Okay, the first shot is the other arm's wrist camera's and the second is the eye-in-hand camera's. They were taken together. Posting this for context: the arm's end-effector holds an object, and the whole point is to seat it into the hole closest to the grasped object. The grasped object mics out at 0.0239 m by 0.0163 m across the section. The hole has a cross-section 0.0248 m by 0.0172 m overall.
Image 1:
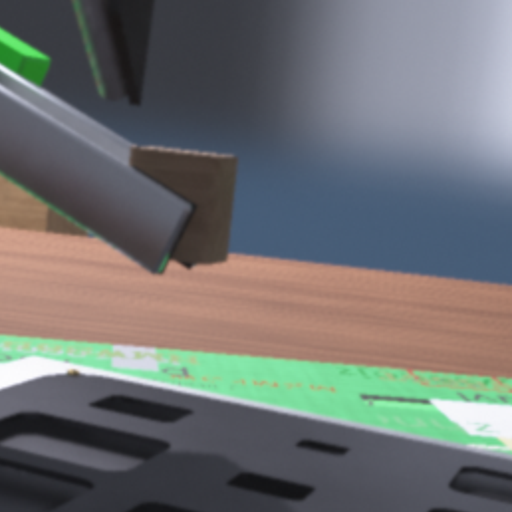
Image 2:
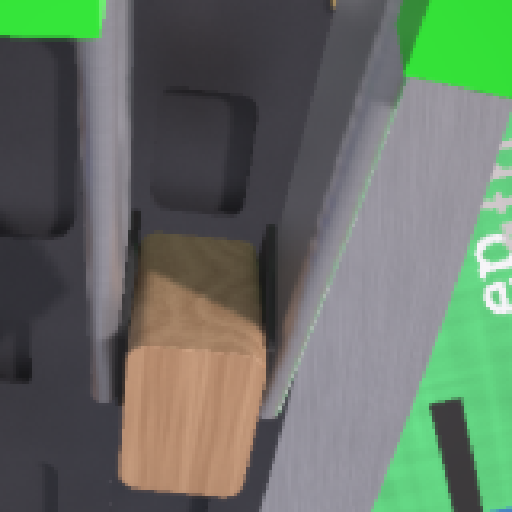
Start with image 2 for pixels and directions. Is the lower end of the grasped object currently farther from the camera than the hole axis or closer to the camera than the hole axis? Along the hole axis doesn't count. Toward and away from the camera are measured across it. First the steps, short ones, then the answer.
Image 2: leading end at x=192, y=306, hole at x=202, y=154
Image 1: leading end at x=174, y=256, hole at x=141, y=408
Let g be the gap along the axis, d the offset away from image 2's camera, and s the offset to the right in image 2
s ≈ -1.4 mm
In image 2 it looks 22.1 mm out along the axis: 0.42 g + 0.91 d + 0.01 s = 22.1
In image 1 it looks 38.6 mm out along the axis: 0.97 g - 0.09 d + 0.24 s = 38.6
Solving: g = 40.7 mm, d = 5.5 mm
So: Farther
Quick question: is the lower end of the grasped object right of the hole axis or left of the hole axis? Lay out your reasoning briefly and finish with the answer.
Leading end at x=192, y=306, hole at x=202, y=154
Gap along the axis ≈ 40.8 mm
Pushed straight in, it lands at x=194, y=180
Its miss has a component of 7.7 px left
Scale that way ≈ 5.65 px/mm
Offset = 7.7 / 5.65 = 1.4 mm
So: Left
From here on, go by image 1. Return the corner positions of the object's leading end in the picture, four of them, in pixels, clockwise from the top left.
x=117, y=252, x=145, y=248, x=230, y=261, x=205, y=265
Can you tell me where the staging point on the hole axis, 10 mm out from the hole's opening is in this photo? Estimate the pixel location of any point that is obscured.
x=144, y=371
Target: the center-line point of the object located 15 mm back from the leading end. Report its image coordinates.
x=180, y=196
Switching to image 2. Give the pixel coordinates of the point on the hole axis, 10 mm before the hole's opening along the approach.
x=202, y=178
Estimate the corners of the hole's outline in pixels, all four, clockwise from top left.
x=158, y=85, x=260, y=97, x=242, y=218, x=149, y=208
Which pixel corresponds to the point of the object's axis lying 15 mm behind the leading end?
x=190, y=370
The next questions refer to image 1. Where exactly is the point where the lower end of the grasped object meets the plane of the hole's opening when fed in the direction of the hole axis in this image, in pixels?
x=159, y=413
